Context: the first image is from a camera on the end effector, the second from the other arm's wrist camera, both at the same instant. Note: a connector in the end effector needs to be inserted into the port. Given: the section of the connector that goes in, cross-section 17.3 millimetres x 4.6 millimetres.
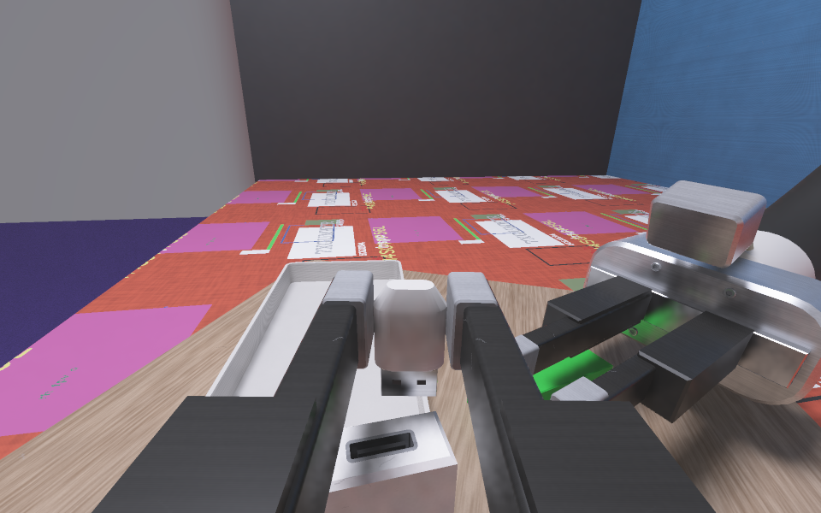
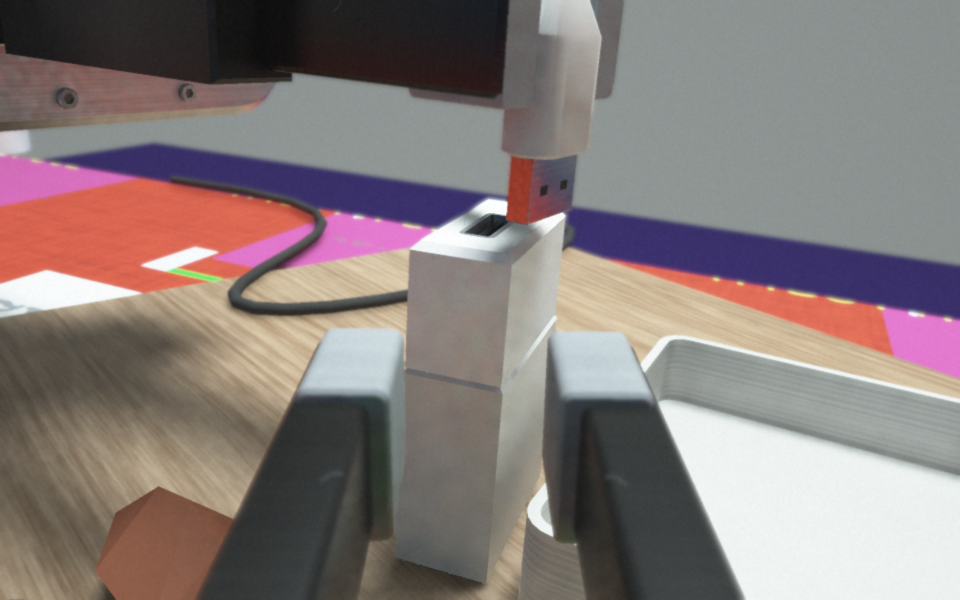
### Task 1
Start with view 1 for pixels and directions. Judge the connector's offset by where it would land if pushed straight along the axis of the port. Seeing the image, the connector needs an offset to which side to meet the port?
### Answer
The left

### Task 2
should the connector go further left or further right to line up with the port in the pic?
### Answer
further left

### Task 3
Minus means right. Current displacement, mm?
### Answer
-8.2 mm

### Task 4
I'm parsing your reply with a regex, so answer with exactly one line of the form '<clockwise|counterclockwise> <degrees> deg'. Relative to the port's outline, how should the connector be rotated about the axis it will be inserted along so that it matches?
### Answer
counterclockwise 14.2 deg

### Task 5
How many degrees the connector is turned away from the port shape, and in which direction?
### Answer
14.2° clockwise

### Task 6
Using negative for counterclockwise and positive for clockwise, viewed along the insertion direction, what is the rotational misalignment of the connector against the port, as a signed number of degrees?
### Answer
+14.2°

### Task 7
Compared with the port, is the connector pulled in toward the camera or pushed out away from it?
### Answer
Pushed out
